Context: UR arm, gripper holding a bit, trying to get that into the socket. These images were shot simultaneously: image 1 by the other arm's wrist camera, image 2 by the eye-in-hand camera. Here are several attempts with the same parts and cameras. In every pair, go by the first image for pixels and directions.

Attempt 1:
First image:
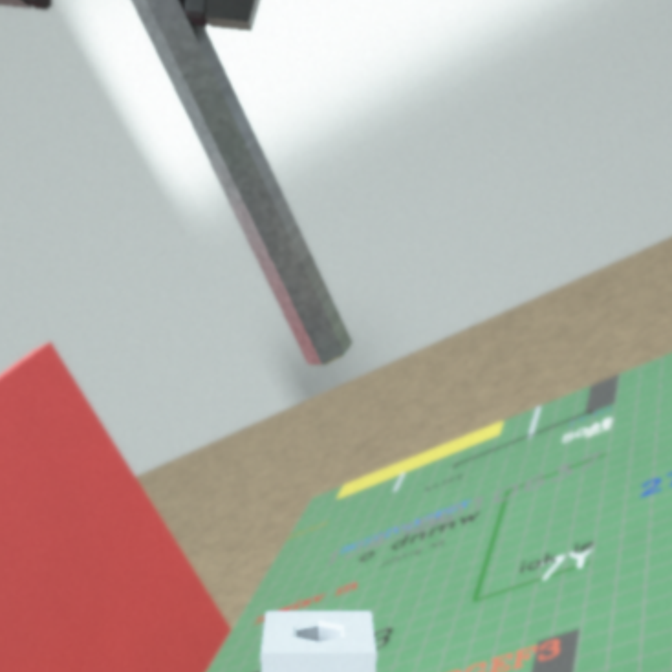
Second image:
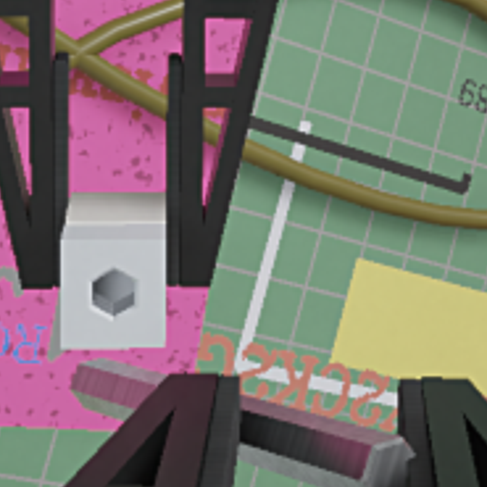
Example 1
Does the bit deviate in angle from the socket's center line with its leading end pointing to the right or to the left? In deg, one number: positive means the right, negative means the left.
25

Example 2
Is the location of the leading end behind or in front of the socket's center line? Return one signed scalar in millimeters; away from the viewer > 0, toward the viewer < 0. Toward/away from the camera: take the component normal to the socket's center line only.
0.2

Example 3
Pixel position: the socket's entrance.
(318, 631)

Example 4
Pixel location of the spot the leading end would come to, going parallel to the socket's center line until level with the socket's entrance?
(330, 630)

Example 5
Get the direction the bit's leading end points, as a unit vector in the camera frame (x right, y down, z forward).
[0.42, 0.81, 0.41]

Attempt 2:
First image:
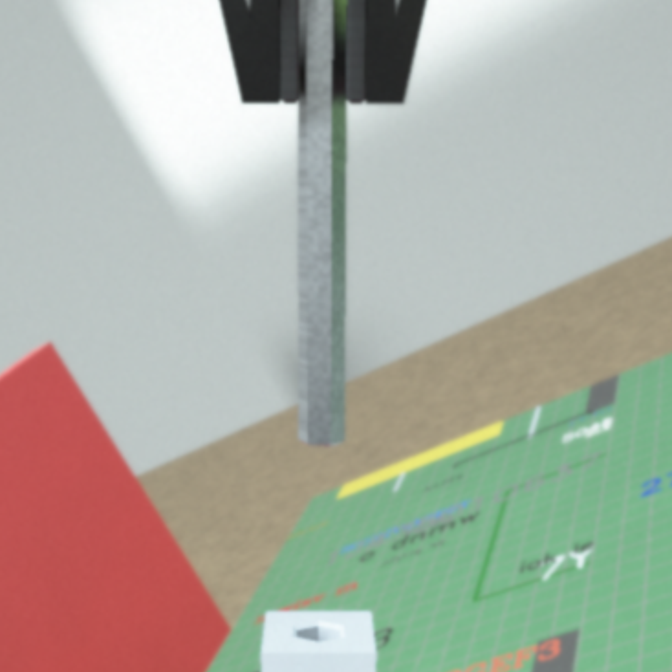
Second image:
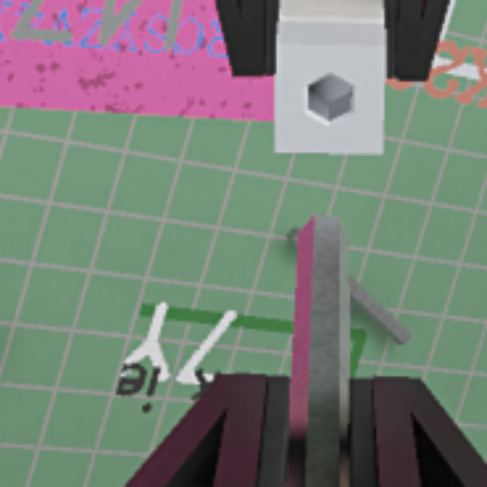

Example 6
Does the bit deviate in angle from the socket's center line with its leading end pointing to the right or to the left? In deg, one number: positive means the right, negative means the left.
0

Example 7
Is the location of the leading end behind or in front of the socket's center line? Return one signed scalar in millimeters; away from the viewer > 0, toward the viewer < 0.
6.1

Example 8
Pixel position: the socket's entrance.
(318, 631)

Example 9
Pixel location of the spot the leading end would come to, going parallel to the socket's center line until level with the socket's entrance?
(321, 610)

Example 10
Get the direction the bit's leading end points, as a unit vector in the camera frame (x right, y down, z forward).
[0.00, 0.96, 0.27]

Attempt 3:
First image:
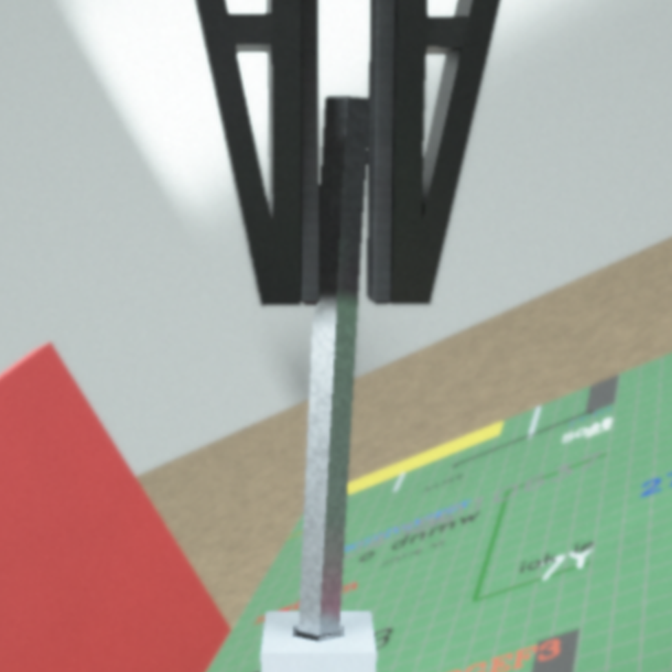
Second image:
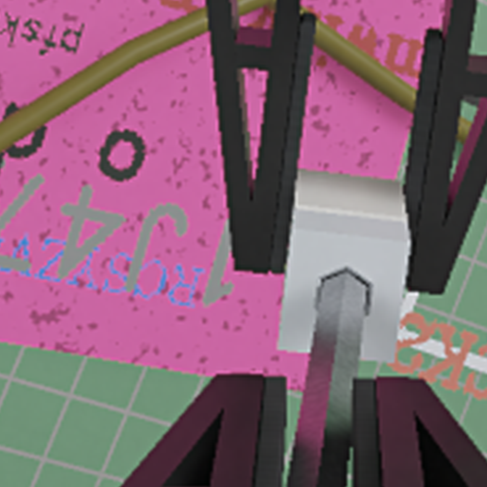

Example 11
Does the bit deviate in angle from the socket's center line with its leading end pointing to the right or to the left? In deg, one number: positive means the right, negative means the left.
-3

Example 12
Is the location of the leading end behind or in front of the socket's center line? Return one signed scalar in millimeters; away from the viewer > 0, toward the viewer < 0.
-0.2

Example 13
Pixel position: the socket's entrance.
(318, 631)

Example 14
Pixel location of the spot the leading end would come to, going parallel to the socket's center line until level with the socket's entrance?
(318, 631)

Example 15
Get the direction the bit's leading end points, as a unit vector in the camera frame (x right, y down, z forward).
[-0.05, 0.96, 0.27]

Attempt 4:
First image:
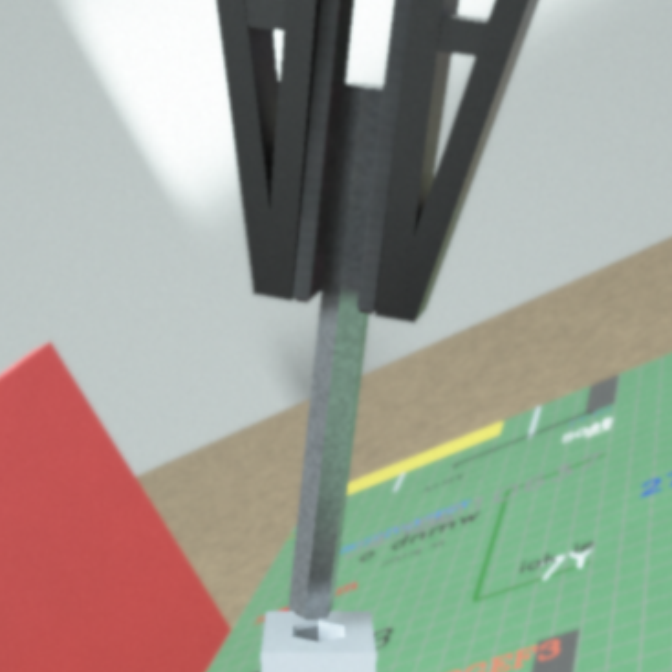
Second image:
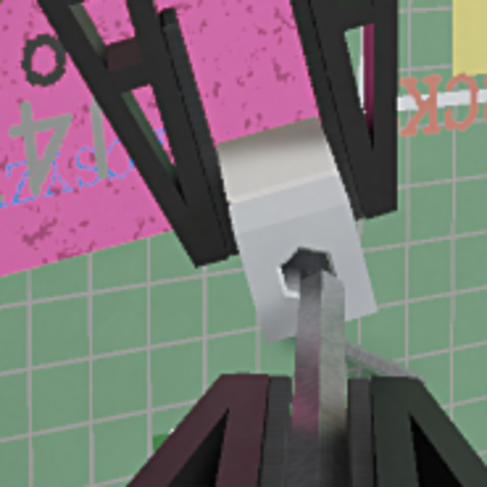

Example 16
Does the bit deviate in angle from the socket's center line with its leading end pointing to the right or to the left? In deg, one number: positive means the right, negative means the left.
-6

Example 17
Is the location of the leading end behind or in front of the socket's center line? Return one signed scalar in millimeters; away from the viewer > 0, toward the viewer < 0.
1.4

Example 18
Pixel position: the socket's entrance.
(318, 631)

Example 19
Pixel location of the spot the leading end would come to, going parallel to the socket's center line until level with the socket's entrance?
(310, 626)

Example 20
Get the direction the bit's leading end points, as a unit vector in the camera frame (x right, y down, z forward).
[-0.10, 0.89, 0.44]

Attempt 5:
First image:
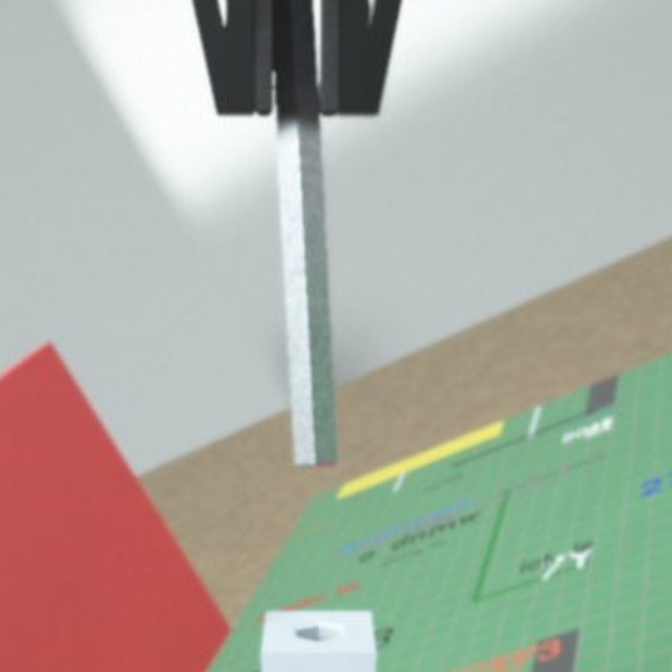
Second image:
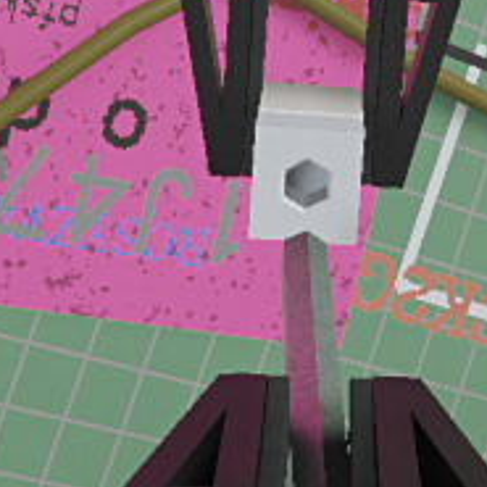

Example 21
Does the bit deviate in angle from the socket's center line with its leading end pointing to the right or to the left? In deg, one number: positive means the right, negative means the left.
3

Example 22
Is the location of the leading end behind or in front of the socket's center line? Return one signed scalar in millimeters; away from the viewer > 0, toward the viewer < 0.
1.9

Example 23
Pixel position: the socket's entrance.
(318, 631)

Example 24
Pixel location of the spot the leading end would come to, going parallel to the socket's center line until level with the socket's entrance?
(316, 624)

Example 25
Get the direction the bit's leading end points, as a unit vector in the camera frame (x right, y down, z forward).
[0.05, 0.99, 0.15]

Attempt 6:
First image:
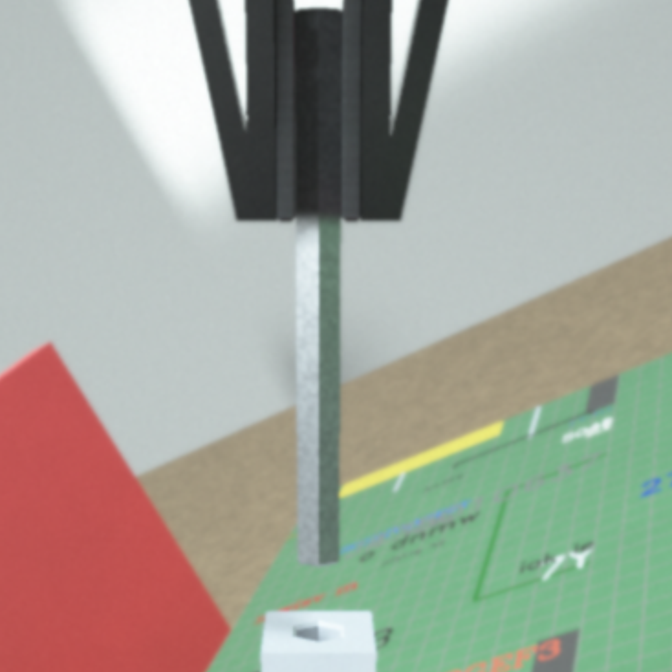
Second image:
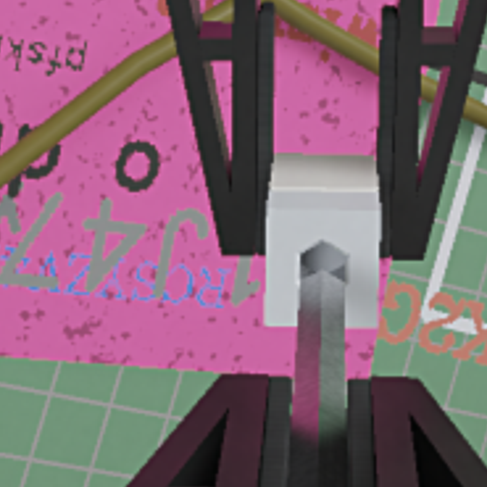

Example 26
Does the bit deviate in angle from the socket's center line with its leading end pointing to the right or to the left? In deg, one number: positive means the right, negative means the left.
0

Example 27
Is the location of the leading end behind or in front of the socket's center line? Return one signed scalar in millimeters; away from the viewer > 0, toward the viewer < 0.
0.0

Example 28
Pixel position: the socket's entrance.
(318, 631)

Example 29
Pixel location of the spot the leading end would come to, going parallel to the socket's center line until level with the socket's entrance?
(318, 631)

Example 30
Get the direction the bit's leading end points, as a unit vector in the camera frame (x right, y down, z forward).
[0.00, 0.96, 0.27]
